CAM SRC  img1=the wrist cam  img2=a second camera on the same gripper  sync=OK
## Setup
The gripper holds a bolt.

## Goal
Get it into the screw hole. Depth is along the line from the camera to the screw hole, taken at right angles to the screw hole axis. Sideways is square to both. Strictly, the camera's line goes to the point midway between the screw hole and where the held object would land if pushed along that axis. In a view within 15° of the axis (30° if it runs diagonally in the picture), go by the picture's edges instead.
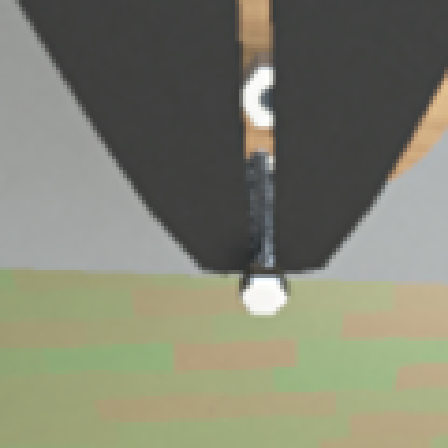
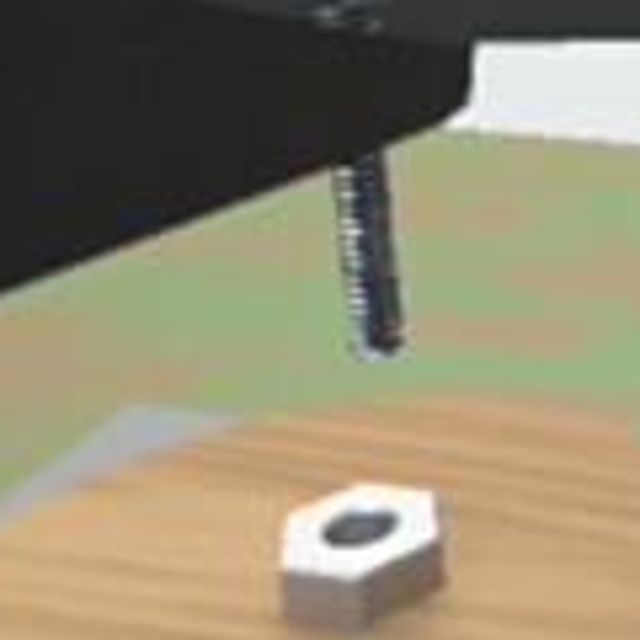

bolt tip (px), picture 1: (259, 158)
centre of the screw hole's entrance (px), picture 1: (276, 99)
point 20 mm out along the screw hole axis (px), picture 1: (280, 172)
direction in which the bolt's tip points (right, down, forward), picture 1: [-0.06, -0.77, 0.64]
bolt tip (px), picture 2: (378, 347)
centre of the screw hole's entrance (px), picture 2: (360, 526)
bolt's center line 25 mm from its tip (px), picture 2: (346, 39)
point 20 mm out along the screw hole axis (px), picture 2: (335, 304)
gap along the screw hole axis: 16.7 mm
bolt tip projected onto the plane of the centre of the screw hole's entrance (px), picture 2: (397, 532)
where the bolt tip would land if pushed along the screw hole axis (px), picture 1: (257, 98)
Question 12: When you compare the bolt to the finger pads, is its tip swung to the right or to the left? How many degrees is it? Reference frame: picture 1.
0°
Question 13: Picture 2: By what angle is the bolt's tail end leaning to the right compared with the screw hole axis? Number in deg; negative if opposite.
0
